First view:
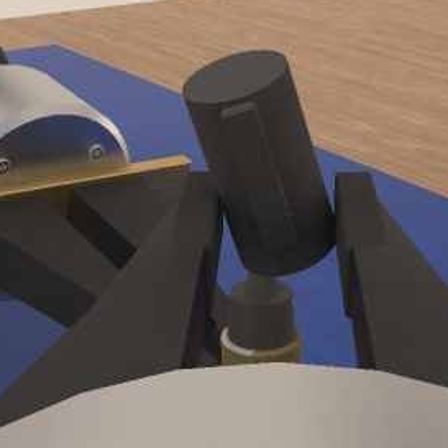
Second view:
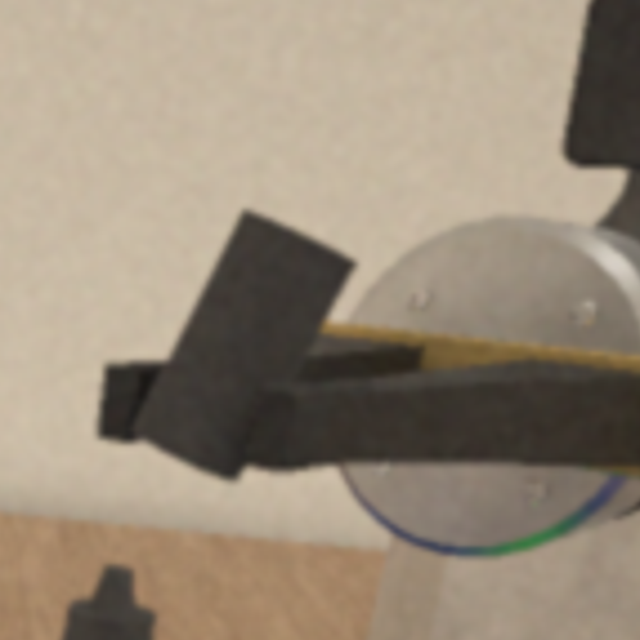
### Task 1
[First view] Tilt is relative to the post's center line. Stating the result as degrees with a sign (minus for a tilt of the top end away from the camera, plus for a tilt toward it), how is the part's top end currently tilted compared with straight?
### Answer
+10.8°
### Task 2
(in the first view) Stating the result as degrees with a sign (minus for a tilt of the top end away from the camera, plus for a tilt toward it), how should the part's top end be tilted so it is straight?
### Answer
-10.8°
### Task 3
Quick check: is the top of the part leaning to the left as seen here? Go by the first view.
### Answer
Yes.
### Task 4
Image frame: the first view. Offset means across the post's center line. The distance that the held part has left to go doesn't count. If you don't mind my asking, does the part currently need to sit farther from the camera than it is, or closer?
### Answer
farther
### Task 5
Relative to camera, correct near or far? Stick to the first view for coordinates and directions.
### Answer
Far
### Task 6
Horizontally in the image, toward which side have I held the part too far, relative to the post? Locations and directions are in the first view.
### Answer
The right.
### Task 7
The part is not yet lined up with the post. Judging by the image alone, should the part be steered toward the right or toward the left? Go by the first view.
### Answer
Toward the left
